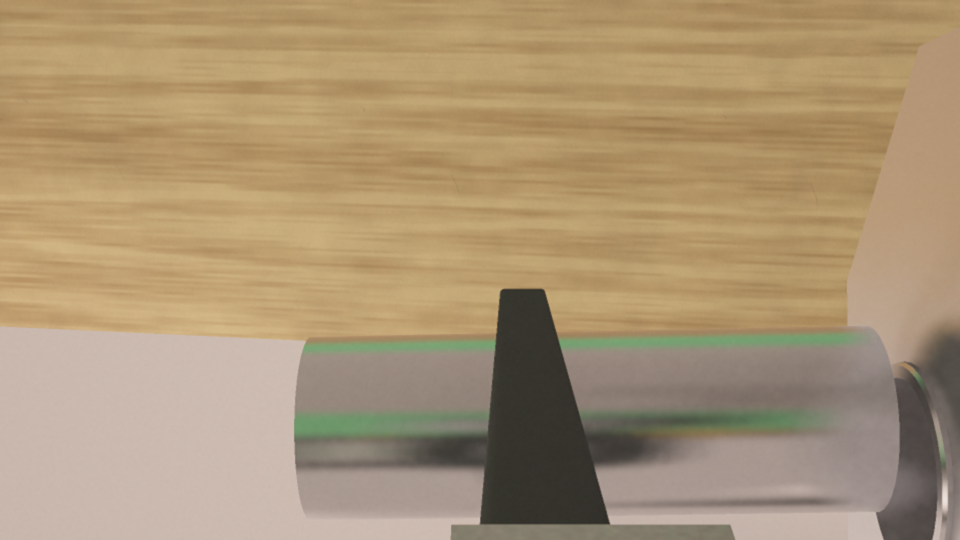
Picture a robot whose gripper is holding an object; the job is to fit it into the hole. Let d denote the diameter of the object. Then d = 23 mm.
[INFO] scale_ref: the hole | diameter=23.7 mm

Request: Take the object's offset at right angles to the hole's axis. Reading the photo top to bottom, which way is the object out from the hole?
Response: Toward the top

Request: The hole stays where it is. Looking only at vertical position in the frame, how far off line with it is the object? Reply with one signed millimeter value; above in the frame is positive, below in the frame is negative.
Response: +7 mm

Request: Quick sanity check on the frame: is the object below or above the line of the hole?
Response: Above
